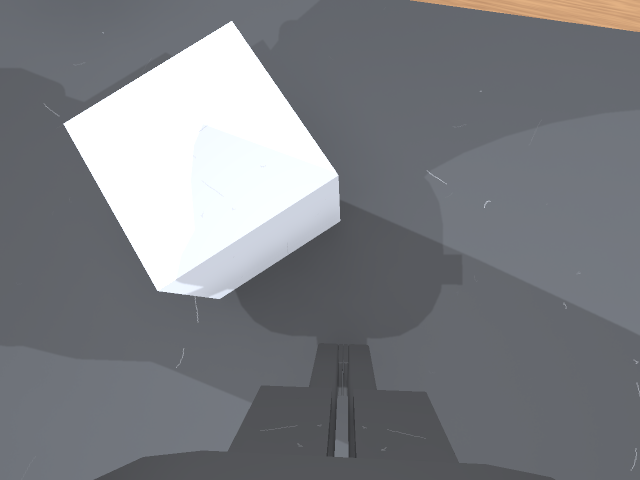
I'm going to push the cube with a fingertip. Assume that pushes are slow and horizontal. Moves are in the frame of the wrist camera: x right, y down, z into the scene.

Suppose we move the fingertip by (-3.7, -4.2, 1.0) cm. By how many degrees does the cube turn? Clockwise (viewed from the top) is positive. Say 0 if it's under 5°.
14

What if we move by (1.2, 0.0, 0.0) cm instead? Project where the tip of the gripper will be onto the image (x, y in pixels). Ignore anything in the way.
(375, 358)

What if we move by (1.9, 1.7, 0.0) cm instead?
(392, 402)
